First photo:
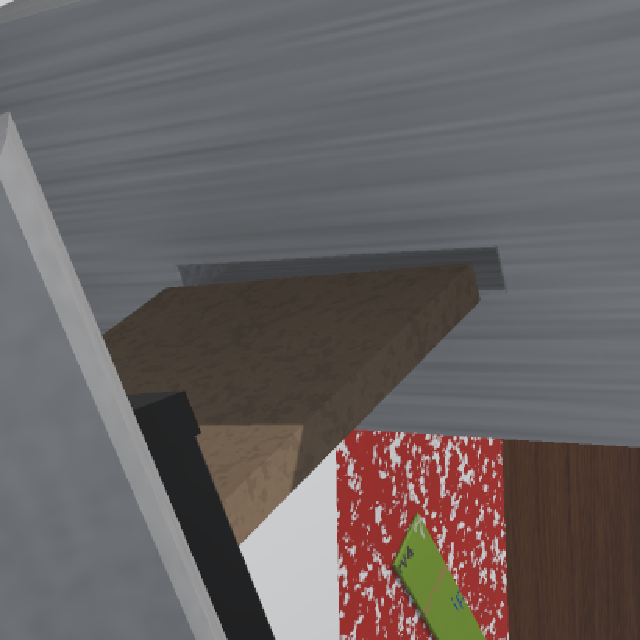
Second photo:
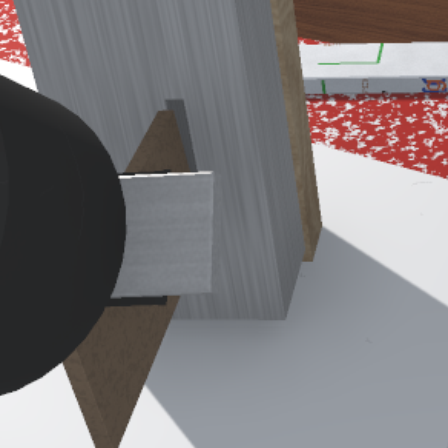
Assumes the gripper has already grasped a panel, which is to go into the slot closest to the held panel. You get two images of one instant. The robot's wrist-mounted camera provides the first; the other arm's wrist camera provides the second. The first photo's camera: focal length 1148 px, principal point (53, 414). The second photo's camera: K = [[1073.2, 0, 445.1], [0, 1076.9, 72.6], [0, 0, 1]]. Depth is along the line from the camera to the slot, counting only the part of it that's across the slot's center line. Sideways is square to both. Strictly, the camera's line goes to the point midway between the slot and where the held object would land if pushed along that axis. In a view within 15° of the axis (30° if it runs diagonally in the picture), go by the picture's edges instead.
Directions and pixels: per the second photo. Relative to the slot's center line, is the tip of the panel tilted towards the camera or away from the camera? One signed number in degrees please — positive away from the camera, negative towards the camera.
-2
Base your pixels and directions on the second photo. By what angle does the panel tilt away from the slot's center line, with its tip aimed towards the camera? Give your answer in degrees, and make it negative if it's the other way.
+2
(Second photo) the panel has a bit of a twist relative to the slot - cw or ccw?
ccw
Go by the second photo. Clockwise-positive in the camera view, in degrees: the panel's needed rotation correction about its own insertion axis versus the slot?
3°
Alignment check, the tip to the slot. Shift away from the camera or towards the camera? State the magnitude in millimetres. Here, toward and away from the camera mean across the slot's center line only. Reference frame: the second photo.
0.0 mm
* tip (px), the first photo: (306, 292)
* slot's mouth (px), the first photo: (322, 278)
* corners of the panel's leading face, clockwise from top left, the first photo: (167, 287), (471, 262), (481, 299), (177, 316)
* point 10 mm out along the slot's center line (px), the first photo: (282, 315)
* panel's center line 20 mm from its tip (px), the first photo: (213, 370)
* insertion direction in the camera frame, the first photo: [0.63, -0.52, 0.58]
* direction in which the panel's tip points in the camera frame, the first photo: [0.65, -0.51, 0.57]
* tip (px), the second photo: (183, 173)
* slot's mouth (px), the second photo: (187, 165)
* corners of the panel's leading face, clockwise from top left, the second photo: (158, 110), (173, 109), (206, 232), (192, 232)
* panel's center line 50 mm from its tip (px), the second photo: (128, 289)
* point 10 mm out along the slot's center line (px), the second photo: (177, 185)
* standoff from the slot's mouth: 4.0 mm
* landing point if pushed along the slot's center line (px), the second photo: (187, 165)
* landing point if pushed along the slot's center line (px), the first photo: (322, 278)
